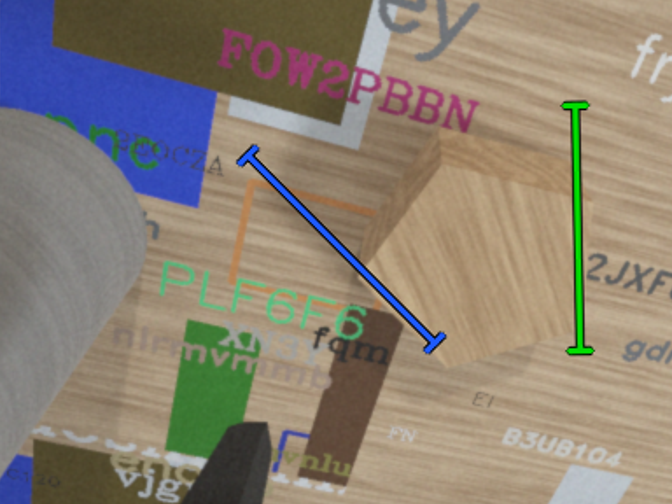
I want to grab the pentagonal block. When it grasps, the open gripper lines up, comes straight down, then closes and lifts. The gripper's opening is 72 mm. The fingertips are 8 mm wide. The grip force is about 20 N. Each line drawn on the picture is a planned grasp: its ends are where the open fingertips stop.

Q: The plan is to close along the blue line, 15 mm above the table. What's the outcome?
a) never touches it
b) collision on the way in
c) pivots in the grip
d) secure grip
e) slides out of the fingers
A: b
